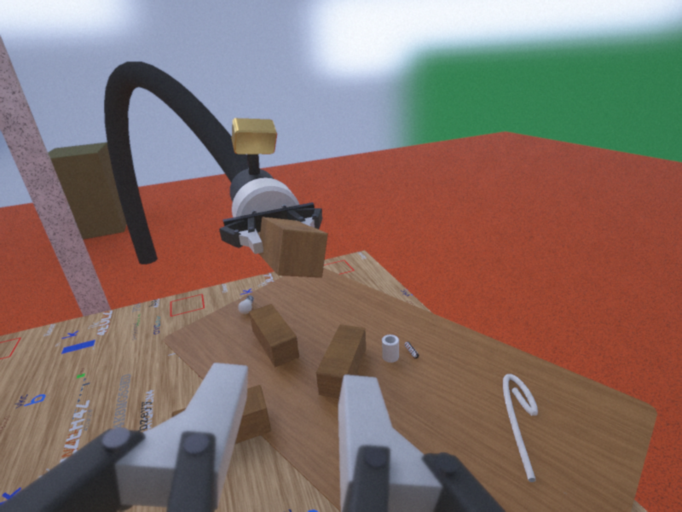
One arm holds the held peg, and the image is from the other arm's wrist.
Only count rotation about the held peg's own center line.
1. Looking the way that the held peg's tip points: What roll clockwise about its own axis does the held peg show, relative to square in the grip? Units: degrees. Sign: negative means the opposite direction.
-17

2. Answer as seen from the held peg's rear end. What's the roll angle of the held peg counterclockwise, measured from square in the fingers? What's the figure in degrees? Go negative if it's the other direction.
17

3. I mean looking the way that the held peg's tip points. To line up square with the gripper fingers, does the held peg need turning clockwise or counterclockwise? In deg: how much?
Clockwise, 17°

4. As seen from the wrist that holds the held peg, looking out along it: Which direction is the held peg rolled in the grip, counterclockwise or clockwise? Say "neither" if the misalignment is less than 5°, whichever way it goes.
Counterclockwise
